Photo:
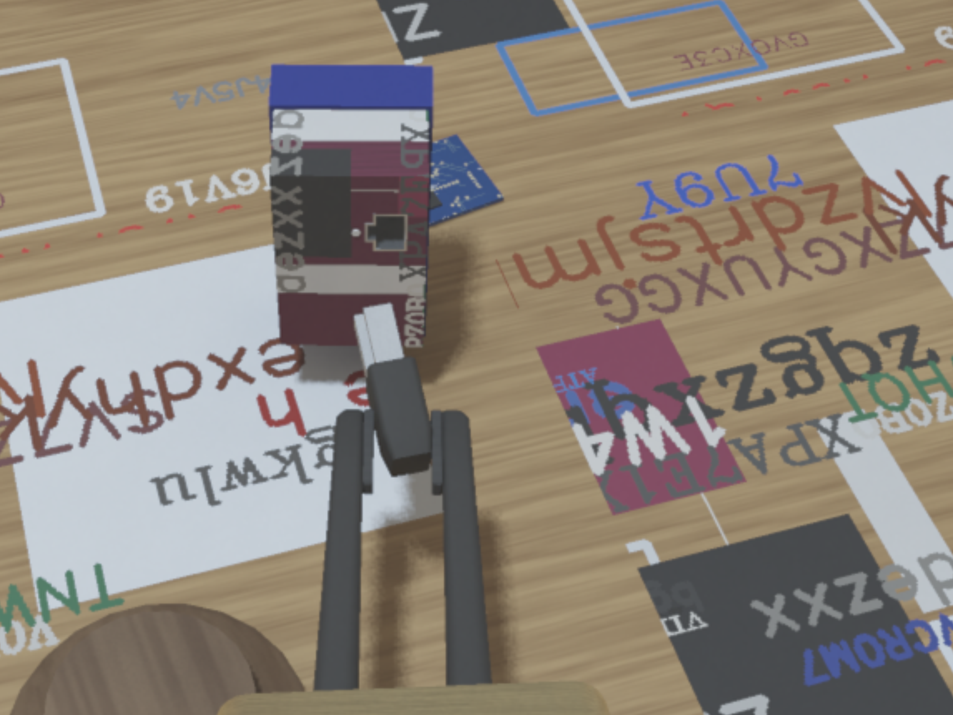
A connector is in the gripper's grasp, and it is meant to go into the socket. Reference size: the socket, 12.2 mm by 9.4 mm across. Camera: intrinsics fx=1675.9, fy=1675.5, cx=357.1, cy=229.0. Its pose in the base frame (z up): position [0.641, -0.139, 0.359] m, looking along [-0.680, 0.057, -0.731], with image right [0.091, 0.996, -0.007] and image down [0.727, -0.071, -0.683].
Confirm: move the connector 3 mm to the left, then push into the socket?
Not yet. That move goes the wrong way. Tilt the connector's rear end 13 degrees to the left and 17 degrees nearer to the camera, pivoting on its leading end. Shift the connector 3 mm to the right. Then guide it straight in.
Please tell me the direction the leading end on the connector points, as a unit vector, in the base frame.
[-0.95, -0.11, 0.28]
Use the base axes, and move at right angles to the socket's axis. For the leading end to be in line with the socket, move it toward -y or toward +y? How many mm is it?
3 mm +y
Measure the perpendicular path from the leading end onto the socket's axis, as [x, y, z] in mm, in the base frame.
[0.3, 3.2, 0.1]
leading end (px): [376, 315]
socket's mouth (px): [390, 232]
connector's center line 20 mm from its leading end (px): [394, 392]
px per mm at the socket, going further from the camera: 2.7
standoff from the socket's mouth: 27 mm
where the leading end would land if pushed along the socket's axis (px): [377, 232]
